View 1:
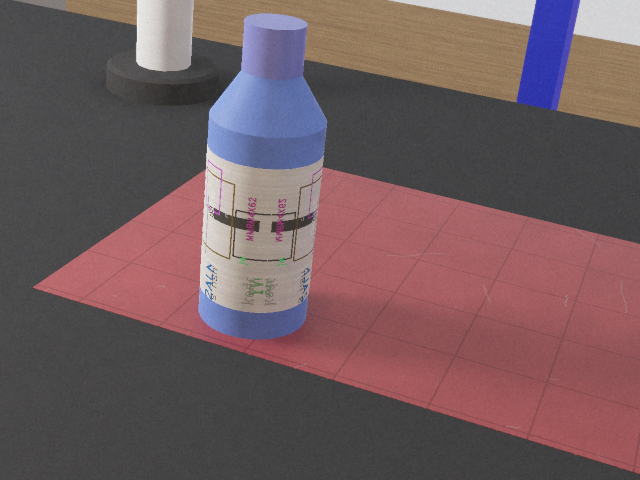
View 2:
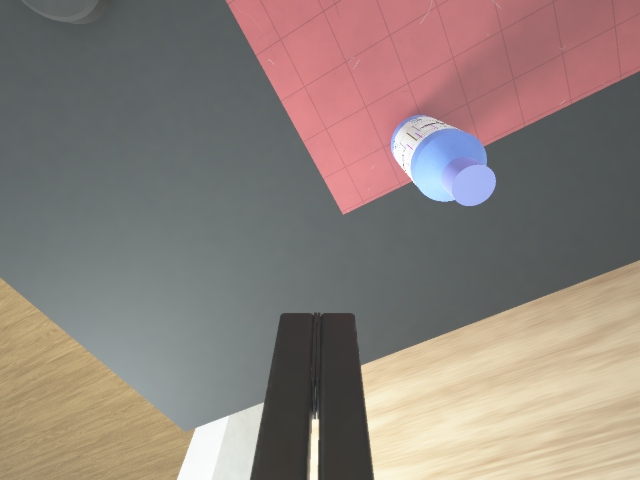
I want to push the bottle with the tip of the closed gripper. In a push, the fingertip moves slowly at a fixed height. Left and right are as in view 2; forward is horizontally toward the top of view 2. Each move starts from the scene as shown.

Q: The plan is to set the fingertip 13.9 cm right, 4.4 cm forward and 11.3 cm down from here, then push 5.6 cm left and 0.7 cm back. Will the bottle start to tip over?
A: Yes

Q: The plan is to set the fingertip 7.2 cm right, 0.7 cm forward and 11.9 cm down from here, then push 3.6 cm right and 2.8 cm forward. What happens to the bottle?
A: It starts to tip over.

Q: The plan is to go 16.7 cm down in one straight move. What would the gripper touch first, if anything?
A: Nothing

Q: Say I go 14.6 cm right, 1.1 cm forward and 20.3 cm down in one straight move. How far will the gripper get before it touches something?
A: About 13.6 cm
